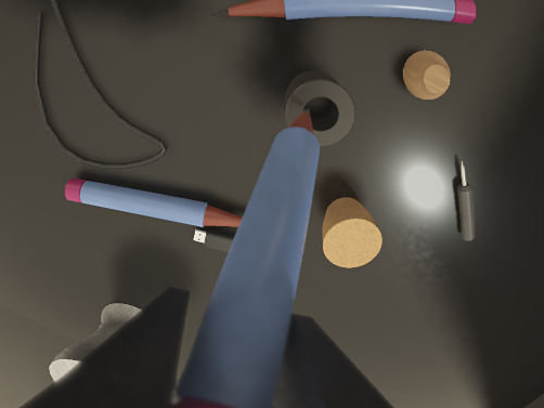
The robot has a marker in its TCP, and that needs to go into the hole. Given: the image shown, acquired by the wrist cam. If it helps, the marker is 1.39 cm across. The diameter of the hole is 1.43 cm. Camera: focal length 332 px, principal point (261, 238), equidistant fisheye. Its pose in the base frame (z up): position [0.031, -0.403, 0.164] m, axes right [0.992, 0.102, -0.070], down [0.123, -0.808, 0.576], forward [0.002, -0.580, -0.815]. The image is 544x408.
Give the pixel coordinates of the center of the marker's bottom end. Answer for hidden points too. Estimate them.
(307, 110)
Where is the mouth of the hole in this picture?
(321, 114)
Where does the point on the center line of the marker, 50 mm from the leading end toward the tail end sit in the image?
(287, 178)
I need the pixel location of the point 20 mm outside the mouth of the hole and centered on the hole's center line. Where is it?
(326, 128)
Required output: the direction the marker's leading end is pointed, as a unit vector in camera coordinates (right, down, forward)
[0.21, -0.67, 0.71]
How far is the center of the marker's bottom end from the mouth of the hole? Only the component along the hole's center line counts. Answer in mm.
Hard to tell from nearly end-on: about 0 to 11 mm. A look from the side would settle it.
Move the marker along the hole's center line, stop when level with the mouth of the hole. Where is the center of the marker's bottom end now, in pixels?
(306, 108)
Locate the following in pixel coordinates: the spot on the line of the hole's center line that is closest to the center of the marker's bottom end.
(321, 116)
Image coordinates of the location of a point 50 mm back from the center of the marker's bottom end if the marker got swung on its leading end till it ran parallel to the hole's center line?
(318, 155)
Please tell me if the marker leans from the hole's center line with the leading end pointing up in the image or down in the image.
Up
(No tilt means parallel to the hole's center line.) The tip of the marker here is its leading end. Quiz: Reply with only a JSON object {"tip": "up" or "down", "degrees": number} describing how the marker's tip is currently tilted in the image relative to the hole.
{"tip": "up", "degrees": 8.2}
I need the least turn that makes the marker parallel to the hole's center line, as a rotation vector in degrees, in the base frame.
[-9, 8, 0]
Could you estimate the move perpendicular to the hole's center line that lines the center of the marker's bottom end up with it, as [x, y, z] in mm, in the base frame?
[6.0, -1.5, 0.0]
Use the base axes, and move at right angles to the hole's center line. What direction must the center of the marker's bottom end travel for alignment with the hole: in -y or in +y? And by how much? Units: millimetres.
-y, 1.5 mm
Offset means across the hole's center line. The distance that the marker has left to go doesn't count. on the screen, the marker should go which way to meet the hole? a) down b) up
a
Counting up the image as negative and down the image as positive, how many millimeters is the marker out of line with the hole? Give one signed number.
-2.1 mm
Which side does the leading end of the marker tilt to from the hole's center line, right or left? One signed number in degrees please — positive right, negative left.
+8.4
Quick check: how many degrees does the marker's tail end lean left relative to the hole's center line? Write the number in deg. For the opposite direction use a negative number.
+8.4
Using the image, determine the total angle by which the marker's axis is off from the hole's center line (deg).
11.7°
